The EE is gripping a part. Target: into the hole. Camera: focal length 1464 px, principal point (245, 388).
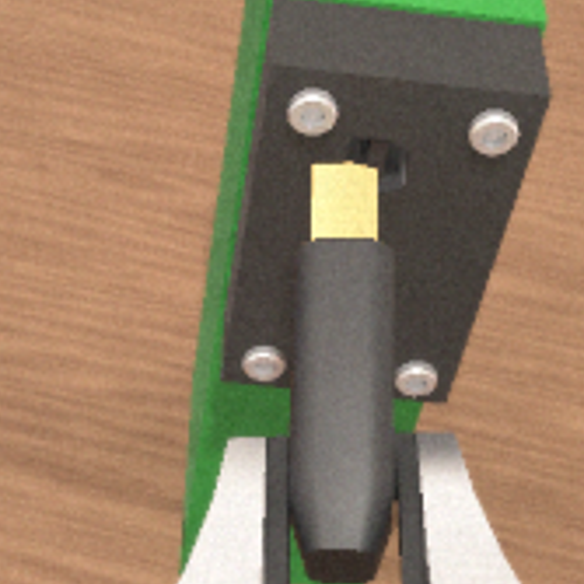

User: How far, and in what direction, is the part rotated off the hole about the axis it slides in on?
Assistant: 11 degrees counterclockwise

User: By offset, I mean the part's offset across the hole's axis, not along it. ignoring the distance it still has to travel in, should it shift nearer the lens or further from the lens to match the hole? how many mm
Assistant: further from the lens, 4.9 mm

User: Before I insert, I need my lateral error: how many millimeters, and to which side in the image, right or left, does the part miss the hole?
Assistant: 3.5 mm, left

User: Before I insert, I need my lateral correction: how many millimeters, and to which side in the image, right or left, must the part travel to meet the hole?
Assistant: 3.5 mm, right

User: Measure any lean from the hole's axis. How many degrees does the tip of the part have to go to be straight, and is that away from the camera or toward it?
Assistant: 13°, away from the camera

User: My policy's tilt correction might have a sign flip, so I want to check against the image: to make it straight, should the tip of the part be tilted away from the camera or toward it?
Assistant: The tip should be tilted away from the camera.

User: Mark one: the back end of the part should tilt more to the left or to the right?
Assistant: right

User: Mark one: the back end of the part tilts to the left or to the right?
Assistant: left

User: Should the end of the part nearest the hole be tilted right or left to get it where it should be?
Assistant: left
